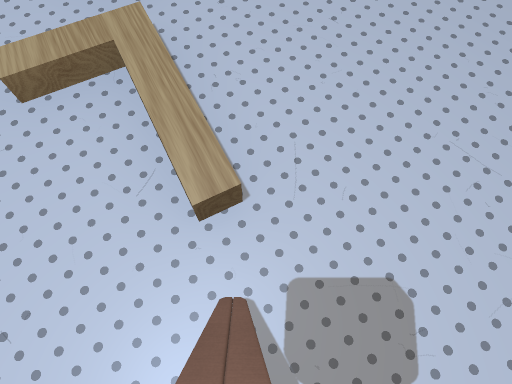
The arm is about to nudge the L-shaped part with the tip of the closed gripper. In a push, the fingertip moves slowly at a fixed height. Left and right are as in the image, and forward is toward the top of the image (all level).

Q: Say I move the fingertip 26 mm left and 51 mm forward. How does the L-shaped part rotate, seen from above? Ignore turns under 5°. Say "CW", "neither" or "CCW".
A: neither
